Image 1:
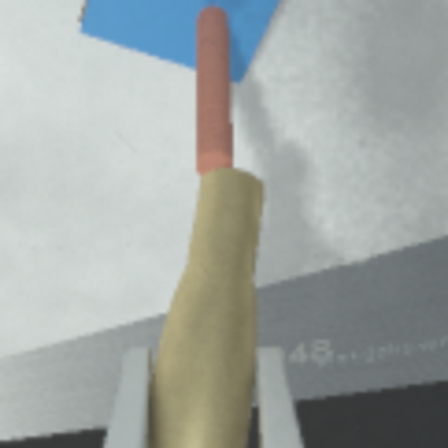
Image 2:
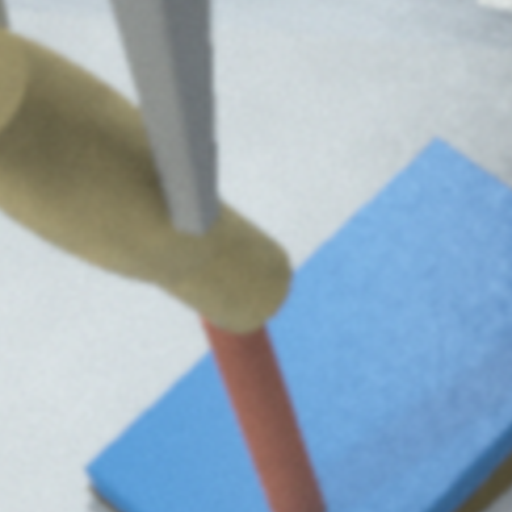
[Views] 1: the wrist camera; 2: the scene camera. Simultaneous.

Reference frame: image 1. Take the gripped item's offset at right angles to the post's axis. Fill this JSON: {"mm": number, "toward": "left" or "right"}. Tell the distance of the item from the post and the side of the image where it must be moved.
{"mm": 3.9, "toward": "left"}
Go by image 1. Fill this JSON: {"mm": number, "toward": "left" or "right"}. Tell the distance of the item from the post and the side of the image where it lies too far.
{"mm": 3.9, "toward": "right"}
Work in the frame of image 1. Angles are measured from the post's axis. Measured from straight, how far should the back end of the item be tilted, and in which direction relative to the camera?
17°, toward the camera
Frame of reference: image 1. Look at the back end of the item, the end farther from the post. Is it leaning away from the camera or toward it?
Away
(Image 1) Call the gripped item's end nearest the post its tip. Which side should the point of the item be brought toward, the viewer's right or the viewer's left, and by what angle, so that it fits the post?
The viewer's left, 9°
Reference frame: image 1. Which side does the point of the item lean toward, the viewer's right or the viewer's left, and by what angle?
The viewer's right, 9°
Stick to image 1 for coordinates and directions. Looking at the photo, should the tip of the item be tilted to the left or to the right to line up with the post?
To the left.
